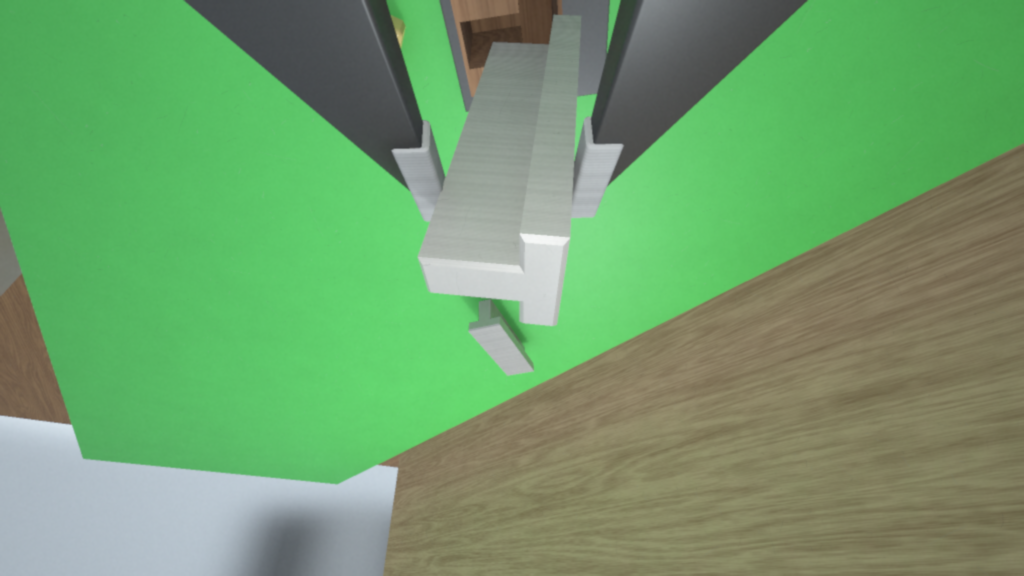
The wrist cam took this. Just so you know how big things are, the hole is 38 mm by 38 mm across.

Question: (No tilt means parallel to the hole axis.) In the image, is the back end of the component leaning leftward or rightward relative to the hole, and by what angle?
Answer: Leftward, 8°
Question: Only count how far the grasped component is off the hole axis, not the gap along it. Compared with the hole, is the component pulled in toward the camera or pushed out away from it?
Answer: Pushed out
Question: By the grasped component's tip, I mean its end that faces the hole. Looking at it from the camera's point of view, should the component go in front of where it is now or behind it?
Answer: front
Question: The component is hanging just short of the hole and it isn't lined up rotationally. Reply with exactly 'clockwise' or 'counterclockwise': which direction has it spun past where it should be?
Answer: clockwise
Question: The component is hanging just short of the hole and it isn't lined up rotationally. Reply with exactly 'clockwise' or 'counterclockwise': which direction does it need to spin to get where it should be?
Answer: counterclockwise
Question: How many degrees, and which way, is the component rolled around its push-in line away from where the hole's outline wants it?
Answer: 7° clockwise.
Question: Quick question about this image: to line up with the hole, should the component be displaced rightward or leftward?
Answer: It should be displaced leftward.
